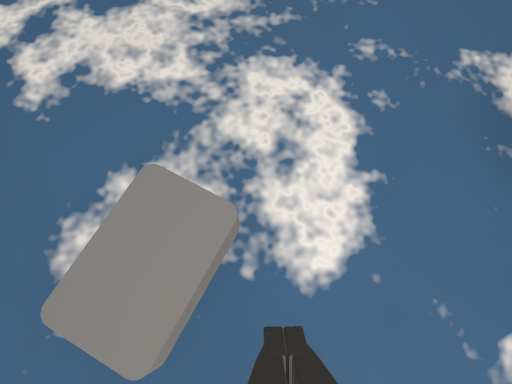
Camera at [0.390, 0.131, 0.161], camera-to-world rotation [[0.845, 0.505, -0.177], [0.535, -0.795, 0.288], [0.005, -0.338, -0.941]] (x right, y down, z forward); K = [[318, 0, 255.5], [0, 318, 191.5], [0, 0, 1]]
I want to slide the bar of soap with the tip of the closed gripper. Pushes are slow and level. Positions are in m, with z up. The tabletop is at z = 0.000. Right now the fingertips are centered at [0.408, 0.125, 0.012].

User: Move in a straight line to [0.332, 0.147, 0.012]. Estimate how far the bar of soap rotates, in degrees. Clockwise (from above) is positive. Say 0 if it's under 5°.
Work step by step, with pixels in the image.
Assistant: The push goes from [282, 342] to [172, 209].
In the image, it goes mostly up.
The center of mass is at [152, 263].
The push's line passes right of the center of mass.
Pushing up, right of the center of mass, turns it counterclockwise.
Answer: -40
